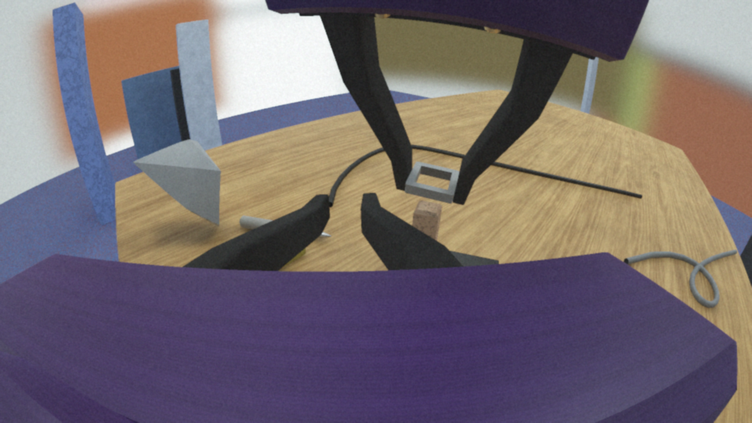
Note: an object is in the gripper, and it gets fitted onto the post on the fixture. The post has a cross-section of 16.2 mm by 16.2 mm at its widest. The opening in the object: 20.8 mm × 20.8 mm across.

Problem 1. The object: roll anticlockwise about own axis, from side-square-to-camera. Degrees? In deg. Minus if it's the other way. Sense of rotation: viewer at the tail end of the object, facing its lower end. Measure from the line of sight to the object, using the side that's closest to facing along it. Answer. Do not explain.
-5
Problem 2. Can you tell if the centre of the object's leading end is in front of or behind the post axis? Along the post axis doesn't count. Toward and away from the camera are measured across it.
Behind
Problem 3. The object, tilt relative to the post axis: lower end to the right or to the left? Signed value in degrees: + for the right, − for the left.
-3
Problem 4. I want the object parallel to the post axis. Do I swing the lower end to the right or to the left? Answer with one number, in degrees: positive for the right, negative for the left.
+3
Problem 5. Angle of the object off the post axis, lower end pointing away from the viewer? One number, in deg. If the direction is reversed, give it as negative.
+7
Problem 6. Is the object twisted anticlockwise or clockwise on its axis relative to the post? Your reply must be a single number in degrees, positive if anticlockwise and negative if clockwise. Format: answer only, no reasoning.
+1
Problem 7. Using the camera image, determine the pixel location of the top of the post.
(428, 206)
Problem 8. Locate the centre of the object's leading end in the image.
(432, 185)
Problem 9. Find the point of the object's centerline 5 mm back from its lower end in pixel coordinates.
(433, 179)
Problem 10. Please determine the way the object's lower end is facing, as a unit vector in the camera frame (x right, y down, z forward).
[-0.04, 0.79, 0.62]
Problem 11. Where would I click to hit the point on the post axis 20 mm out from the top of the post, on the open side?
(431, 178)
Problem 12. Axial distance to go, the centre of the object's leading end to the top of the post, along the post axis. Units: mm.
13.3 mm
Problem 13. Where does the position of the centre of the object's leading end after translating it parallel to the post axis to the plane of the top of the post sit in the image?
(430, 203)
